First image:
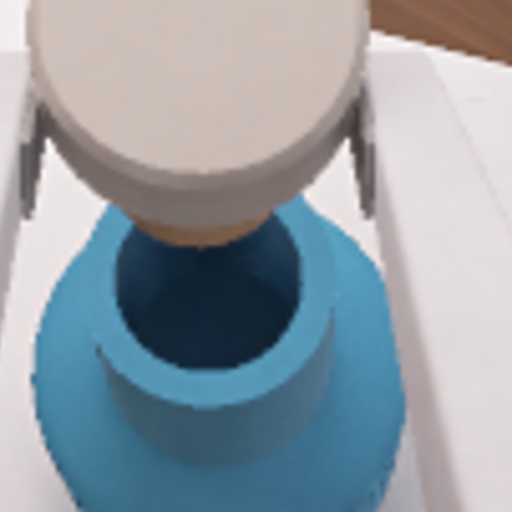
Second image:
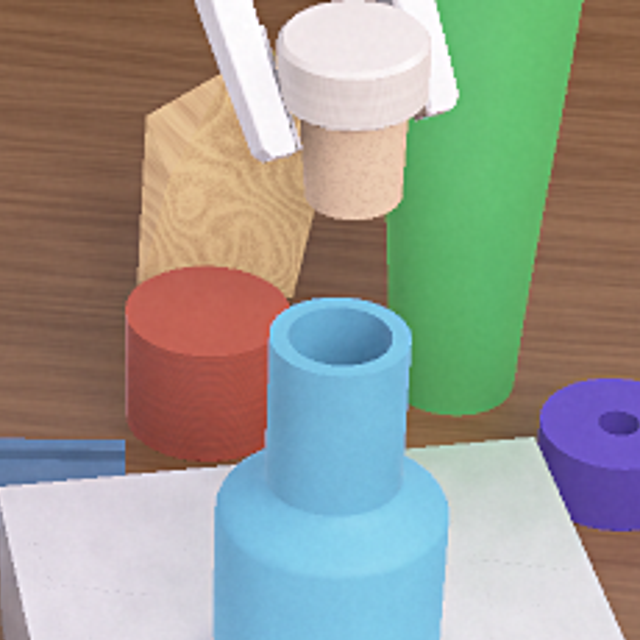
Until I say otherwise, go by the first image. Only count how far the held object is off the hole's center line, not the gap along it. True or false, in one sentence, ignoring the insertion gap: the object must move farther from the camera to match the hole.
False, it must not move farther from the camera.
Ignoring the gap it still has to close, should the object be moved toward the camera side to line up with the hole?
Yes
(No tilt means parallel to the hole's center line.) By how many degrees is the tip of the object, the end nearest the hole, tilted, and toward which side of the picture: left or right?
2° to the left
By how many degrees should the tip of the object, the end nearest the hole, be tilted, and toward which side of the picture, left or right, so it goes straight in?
2° to the right
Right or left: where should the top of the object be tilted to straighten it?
left
